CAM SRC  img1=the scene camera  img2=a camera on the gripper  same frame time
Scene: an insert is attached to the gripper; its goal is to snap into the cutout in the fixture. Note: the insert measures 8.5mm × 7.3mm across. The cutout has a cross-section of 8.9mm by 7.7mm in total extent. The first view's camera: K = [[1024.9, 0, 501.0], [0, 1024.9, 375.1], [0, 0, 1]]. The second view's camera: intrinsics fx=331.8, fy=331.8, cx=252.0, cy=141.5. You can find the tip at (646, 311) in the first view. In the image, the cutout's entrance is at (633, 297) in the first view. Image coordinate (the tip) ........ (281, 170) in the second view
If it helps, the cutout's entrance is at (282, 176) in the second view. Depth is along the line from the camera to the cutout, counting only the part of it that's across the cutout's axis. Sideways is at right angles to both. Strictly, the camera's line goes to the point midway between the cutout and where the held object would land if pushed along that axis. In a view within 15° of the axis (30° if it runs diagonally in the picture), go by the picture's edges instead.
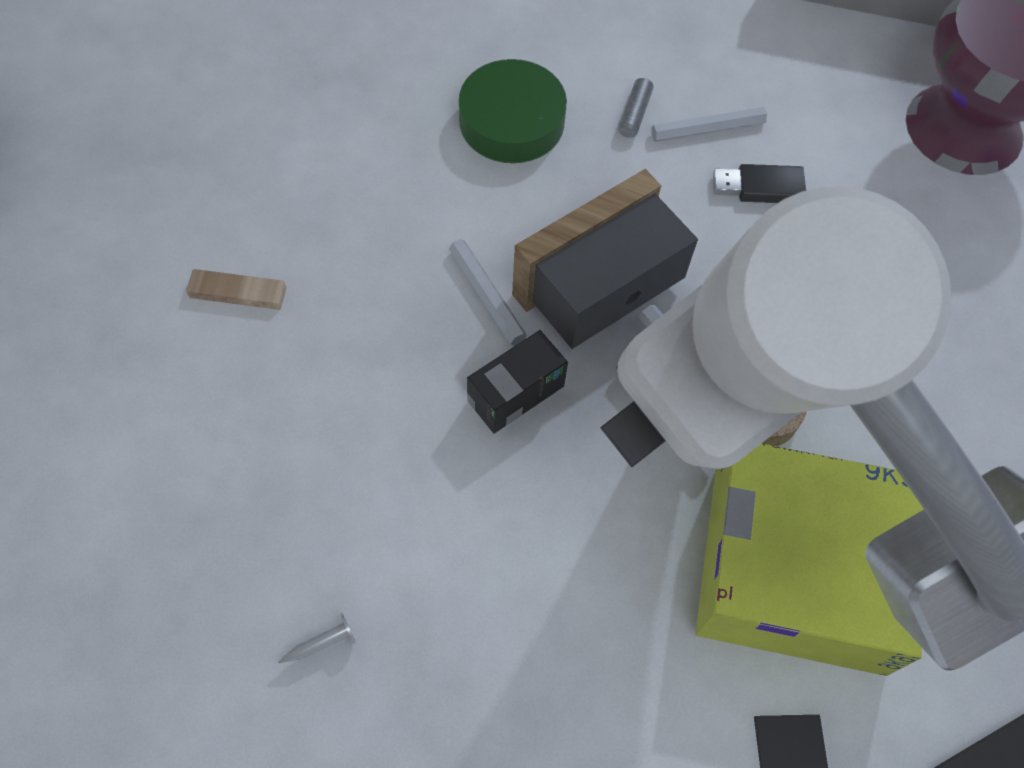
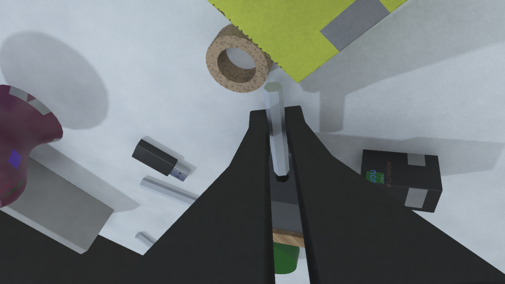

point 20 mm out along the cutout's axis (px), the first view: (663, 332)
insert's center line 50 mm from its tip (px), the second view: (273, 96)
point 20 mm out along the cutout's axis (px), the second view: (279, 152)
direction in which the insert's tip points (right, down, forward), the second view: [0.13, 0.71, 0.69]
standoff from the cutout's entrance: 9.6 mm
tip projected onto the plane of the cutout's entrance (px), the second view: (282, 181)
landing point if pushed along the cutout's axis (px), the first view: (632, 294)

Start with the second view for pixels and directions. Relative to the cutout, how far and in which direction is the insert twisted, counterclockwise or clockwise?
It's twisted 16.6° counterclockwise.

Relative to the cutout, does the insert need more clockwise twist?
Yes.

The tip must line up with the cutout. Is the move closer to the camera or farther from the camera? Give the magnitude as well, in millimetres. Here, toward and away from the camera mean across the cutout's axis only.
farther, 3.5 mm
